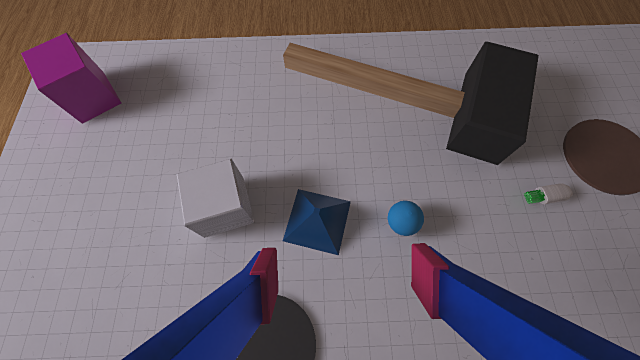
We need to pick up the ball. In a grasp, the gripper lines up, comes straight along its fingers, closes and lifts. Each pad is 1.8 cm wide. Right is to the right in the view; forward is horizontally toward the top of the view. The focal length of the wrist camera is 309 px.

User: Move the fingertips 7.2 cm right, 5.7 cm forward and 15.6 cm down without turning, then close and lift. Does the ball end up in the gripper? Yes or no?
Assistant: Yes

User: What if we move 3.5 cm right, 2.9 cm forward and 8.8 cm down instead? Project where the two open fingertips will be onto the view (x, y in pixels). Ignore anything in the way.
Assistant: [342, 242] and [423, 240]

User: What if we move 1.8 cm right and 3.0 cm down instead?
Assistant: [319, 276] and [430, 272]
